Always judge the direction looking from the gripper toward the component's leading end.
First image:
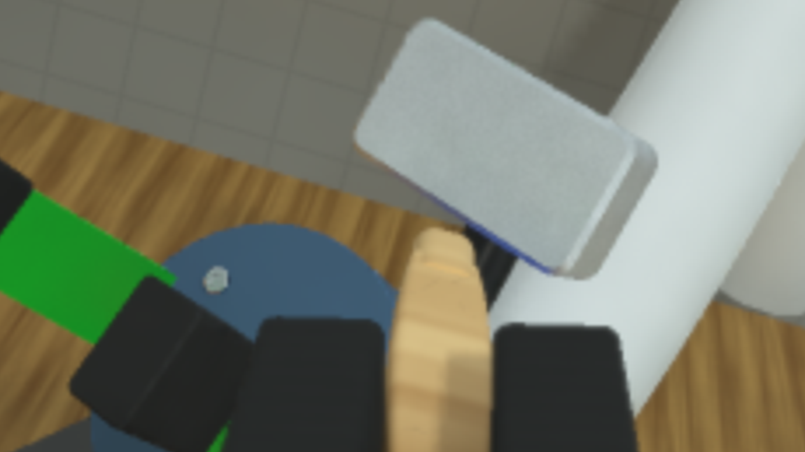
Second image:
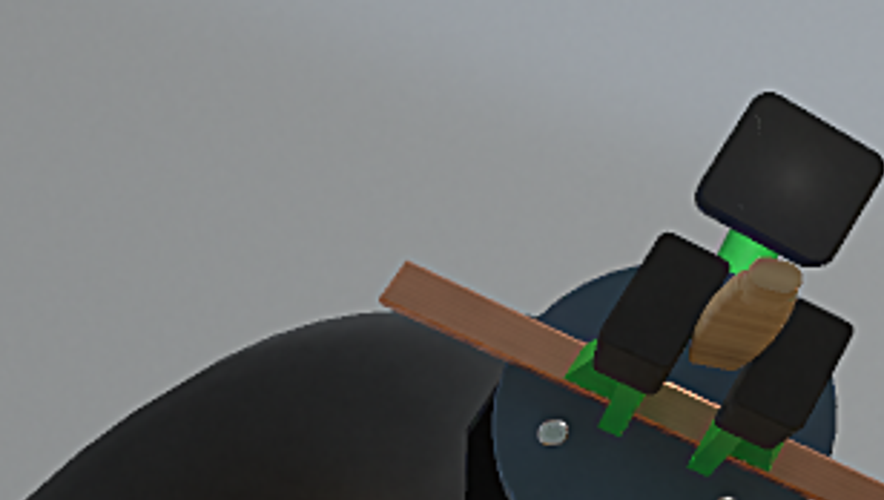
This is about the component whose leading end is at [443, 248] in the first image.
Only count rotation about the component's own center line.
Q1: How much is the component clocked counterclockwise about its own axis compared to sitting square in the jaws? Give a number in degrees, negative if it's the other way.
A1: -15
